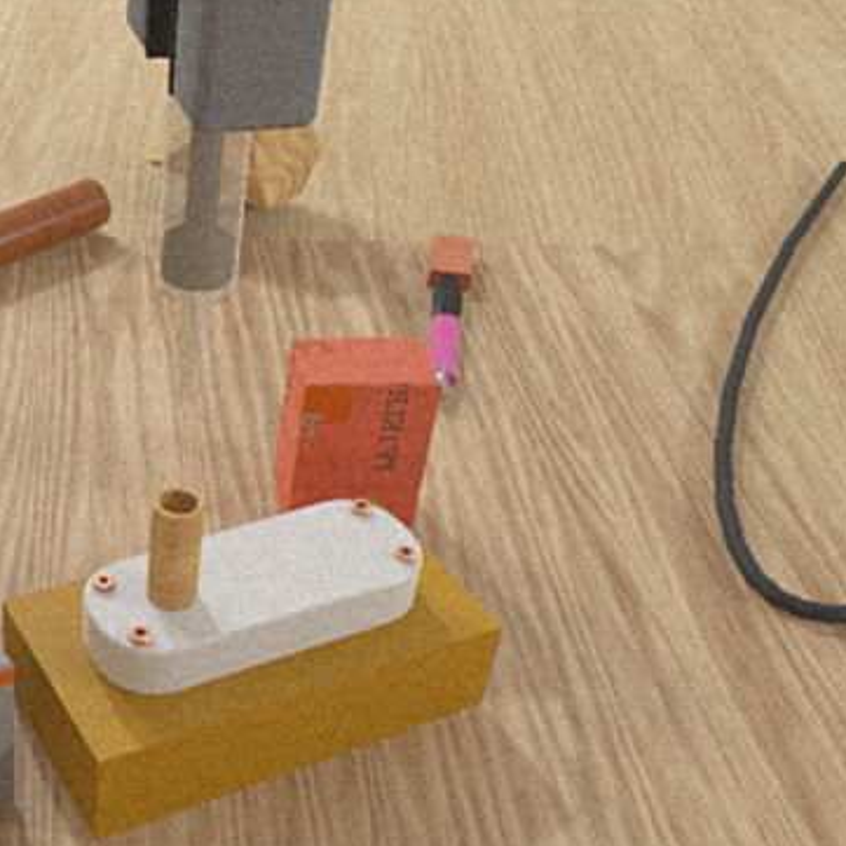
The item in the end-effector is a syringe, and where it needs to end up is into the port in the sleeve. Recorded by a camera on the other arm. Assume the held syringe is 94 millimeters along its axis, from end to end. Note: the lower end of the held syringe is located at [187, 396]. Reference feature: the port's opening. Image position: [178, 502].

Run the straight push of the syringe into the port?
Yes. It's lined up and straight, so push it straight in.
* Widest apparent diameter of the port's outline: 39 px
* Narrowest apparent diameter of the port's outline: 24 px
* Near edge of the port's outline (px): [177, 514]
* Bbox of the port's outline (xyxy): [159, 490, 198, 514]
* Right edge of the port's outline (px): [198, 503]
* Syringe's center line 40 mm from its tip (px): [204, 172]
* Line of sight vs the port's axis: 52 degrees
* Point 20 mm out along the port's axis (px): [186, 408]
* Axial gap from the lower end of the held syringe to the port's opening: 22.3 mm
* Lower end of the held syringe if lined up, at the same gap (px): [187, 396]
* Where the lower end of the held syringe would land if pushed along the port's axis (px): [178, 502]
